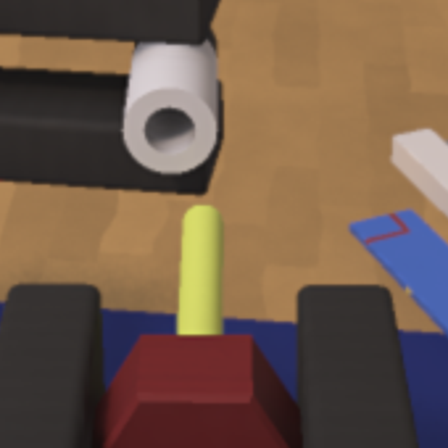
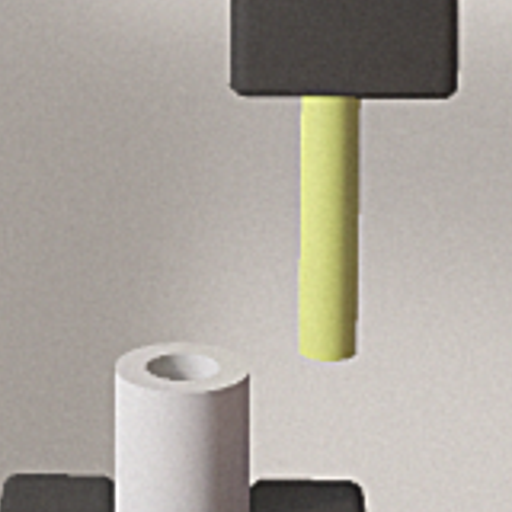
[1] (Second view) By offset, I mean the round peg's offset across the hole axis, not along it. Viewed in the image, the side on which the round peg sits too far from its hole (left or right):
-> Right
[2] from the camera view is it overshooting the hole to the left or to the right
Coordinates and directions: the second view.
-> to the right
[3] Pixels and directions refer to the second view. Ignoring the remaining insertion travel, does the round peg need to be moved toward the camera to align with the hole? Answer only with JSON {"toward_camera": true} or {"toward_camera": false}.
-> {"toward_camera": true}
